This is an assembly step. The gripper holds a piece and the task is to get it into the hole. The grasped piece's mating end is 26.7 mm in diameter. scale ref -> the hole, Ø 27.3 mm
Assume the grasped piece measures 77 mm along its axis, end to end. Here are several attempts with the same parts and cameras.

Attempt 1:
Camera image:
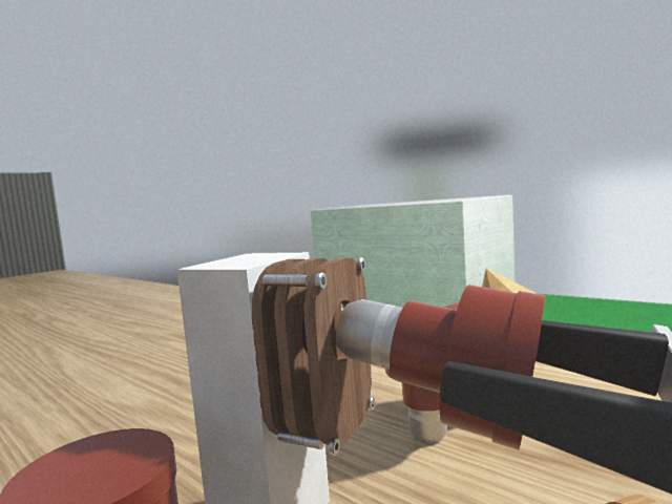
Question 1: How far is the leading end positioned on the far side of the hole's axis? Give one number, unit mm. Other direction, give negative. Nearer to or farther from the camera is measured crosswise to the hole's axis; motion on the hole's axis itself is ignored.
-4.8
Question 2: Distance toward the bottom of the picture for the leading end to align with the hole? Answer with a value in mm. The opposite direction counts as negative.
+1.9
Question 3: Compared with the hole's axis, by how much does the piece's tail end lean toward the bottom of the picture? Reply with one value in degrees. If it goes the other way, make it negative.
+9
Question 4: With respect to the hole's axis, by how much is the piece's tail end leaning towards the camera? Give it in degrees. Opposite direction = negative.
-4

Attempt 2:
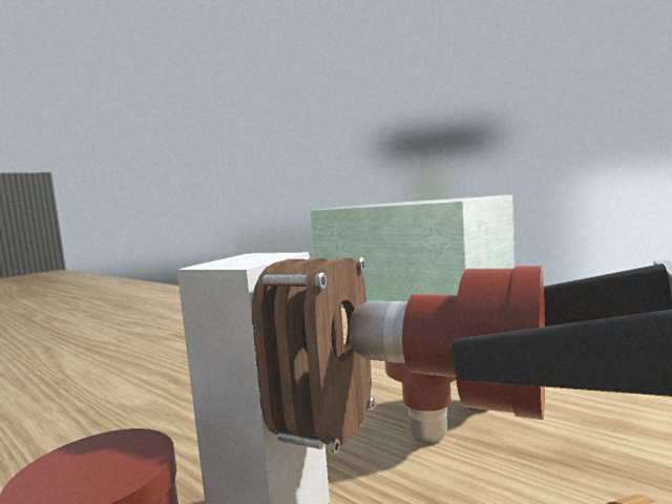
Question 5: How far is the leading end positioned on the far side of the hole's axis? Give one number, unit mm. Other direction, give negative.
+3.4
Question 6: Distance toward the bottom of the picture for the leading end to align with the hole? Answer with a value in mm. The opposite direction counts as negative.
+1.0
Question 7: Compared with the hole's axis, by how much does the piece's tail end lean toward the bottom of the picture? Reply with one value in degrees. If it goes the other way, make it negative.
0
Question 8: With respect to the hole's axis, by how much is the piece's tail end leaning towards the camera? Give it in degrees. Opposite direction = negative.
0

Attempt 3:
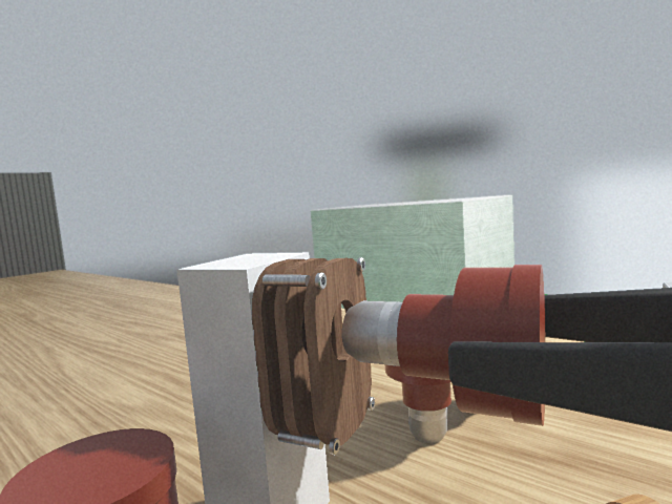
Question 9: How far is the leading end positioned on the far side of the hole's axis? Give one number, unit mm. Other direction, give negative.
-4.3
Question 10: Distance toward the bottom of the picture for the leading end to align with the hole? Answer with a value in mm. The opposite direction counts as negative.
+0.2
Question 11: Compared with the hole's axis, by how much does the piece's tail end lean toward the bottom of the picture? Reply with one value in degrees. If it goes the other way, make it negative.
0
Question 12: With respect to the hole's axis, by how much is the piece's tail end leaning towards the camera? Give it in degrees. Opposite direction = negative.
0

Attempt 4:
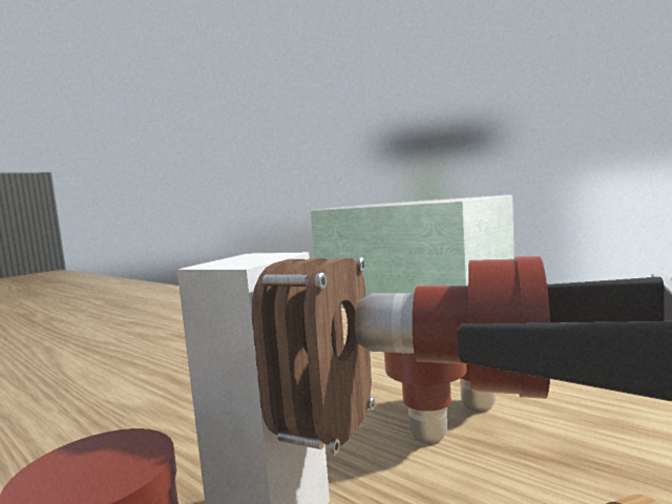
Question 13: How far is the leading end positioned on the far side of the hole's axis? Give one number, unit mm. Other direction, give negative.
+6.1
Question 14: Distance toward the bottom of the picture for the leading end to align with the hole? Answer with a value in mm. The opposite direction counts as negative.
+4.3
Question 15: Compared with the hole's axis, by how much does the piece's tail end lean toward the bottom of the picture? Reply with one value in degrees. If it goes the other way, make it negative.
-2
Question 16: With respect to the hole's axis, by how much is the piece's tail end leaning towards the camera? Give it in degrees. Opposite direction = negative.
-8

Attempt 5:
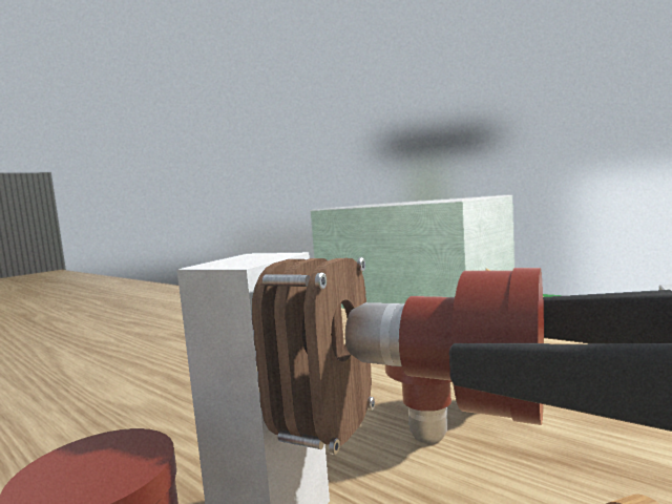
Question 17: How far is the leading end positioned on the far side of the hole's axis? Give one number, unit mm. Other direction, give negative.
+0.2
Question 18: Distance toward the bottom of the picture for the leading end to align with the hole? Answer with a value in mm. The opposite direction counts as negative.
-0.2
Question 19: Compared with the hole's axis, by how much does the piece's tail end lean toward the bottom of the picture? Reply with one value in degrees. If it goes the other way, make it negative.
0
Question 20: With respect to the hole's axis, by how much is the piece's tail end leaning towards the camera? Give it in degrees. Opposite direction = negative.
0

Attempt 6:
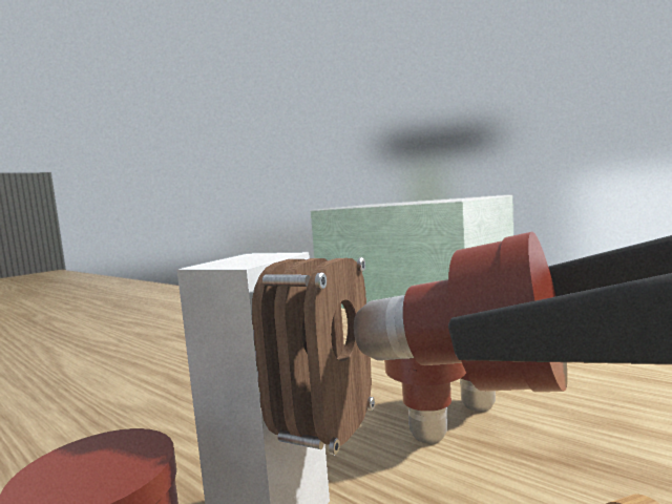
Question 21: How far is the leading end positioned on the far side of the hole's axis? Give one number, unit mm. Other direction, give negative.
+2.1
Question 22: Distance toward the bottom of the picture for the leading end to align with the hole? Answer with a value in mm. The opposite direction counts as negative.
+0.1
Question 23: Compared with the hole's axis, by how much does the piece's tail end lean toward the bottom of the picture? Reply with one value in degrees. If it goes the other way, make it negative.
-9
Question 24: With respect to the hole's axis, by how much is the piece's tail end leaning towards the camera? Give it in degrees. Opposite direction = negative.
+7

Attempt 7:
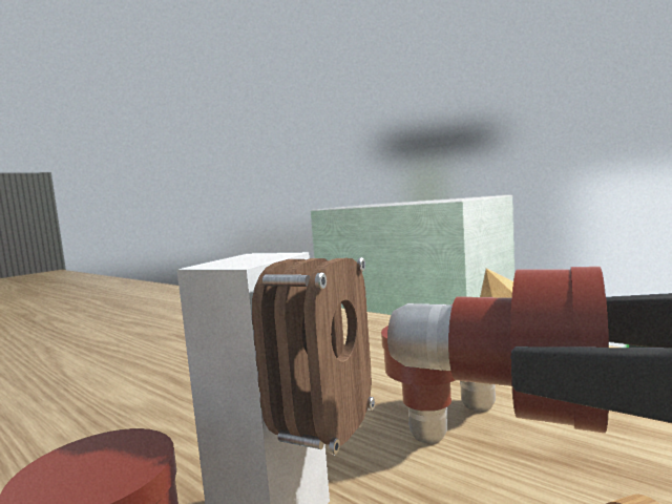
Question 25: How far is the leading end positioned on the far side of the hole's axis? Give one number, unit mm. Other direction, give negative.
0.0
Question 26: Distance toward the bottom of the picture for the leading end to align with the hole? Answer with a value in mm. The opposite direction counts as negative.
0.0
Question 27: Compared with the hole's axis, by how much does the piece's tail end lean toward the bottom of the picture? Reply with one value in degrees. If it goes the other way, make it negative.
0
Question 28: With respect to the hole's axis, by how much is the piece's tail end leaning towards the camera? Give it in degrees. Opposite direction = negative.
0

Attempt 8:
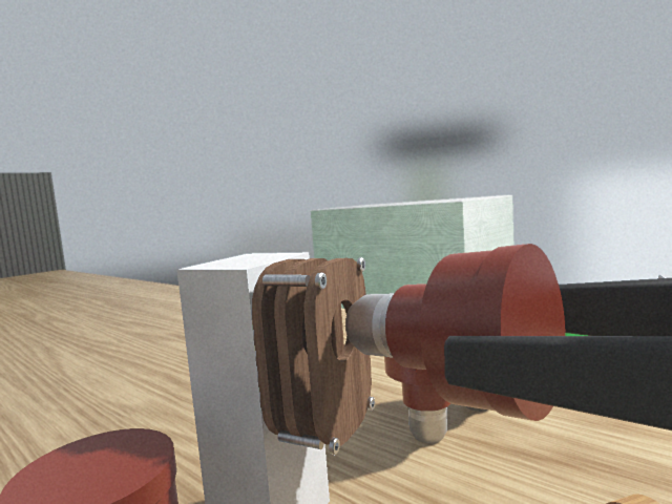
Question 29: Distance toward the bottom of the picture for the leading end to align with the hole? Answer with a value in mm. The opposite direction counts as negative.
+3.3
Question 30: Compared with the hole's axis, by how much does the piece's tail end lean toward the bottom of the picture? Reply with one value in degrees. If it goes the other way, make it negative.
-1
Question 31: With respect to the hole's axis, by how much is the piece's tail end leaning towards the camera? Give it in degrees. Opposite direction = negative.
+17
